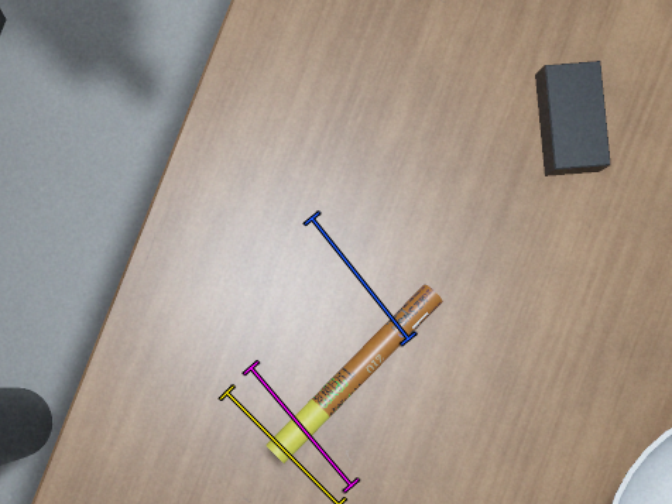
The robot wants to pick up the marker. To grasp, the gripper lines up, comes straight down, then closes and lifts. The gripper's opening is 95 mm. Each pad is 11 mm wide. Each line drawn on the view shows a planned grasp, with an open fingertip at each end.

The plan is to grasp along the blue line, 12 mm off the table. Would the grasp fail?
Yes
